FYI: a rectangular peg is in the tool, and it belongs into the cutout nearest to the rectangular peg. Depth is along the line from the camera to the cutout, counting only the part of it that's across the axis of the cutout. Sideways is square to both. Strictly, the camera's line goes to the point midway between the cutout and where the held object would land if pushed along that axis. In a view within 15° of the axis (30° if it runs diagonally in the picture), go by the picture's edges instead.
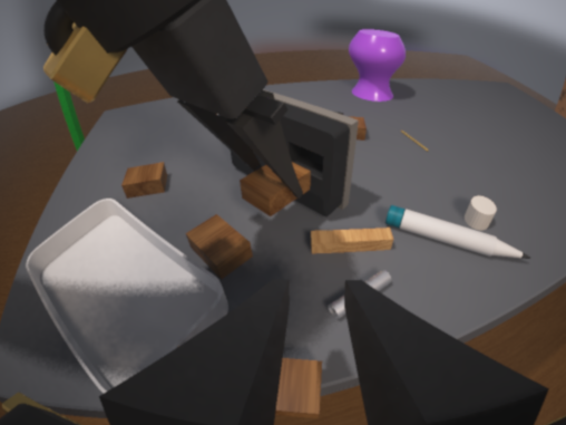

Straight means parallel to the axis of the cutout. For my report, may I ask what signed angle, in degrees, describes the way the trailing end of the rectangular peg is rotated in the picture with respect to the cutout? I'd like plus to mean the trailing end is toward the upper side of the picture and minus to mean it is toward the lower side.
+2°

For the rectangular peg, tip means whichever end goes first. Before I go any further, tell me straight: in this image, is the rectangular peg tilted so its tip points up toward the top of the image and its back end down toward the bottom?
No

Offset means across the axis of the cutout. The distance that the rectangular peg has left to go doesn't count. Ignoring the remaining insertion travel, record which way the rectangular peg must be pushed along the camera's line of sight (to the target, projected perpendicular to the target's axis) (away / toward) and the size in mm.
Toward, 8 mm

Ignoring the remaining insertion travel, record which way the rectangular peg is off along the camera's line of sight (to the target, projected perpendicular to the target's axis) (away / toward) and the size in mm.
Away, 8 mm

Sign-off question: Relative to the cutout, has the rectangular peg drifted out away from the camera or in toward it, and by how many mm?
Out away from the camera, 8 mm

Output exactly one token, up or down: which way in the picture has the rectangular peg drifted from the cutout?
down

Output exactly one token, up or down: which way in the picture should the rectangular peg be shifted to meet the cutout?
up

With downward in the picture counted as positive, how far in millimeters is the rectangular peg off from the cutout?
+4 mm
